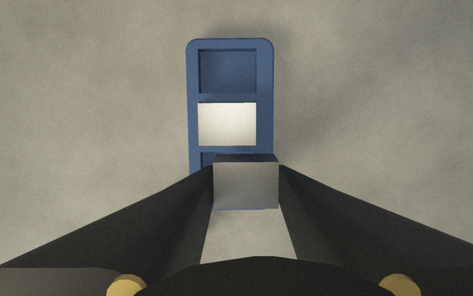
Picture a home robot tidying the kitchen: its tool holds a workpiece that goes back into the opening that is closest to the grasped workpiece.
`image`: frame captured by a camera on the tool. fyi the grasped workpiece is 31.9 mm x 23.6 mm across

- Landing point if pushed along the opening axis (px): [244, 169]
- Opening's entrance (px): [228, 172]
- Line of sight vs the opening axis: 13.1 deg
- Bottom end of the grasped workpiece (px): [245, 174]
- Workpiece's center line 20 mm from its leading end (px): [245, 183]

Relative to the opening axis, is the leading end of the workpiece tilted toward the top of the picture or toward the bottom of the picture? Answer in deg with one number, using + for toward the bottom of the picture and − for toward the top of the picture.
0.0

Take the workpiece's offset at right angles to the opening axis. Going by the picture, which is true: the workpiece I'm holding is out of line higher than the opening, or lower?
higher

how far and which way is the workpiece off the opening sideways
9.8 mm right

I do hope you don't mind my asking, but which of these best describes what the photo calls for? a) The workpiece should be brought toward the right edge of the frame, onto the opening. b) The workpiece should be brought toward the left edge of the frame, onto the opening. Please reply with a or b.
b

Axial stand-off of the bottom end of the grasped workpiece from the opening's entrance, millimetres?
Hard to tell when looking along the axis: about 0 to 17 mm. A look from the side would settle it.
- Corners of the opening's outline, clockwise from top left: [200, 152], [256, 151], [256, 192], [201, 192]
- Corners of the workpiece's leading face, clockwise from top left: [216, 153], [273, 153], [273, 194], [217, 194]
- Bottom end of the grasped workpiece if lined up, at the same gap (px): [227, 177]
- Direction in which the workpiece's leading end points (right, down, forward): [0.01, -0.15, 0.99]
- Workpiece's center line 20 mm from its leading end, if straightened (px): [245, 183]
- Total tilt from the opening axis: 0.0 deg
